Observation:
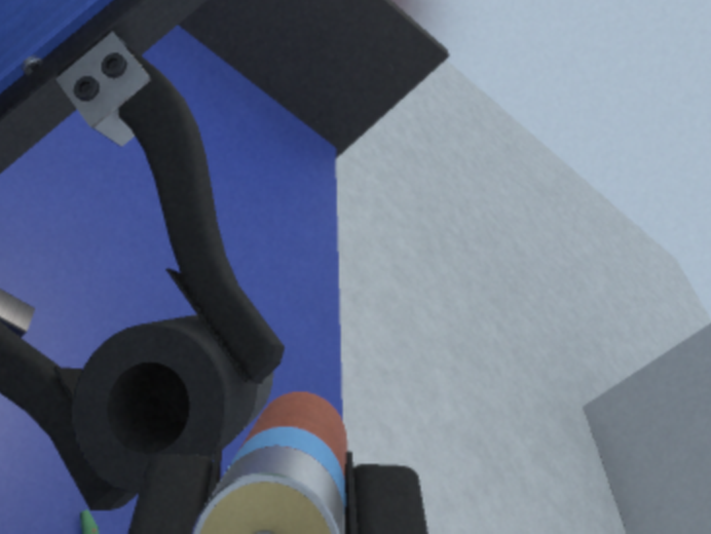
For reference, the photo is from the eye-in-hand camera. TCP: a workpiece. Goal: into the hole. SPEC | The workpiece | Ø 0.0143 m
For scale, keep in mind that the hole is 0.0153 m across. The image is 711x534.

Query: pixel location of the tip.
(300, 441)
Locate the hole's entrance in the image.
(148, 407)
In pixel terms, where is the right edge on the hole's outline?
(189, 407)
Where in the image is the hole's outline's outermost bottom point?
(145, 453)
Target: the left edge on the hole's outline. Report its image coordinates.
(107, 406)
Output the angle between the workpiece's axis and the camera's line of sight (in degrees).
11.7
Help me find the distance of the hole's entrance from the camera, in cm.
16.1 cm
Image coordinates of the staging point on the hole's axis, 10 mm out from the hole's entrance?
(130, 416)
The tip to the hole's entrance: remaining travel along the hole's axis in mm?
20.7 mm
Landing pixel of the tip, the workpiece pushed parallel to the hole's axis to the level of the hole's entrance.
(314, 419)
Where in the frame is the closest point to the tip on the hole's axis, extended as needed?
(108, 427)
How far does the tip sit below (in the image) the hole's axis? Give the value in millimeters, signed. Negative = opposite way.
+1.5
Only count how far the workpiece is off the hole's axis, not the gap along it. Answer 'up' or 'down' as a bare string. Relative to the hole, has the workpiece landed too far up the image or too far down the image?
down
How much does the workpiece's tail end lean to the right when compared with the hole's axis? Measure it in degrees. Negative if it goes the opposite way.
+3.2
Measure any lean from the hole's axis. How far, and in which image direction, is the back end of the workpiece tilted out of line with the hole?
3.2° to the right
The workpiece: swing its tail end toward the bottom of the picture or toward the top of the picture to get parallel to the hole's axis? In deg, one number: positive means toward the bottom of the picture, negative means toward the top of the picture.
-1.0
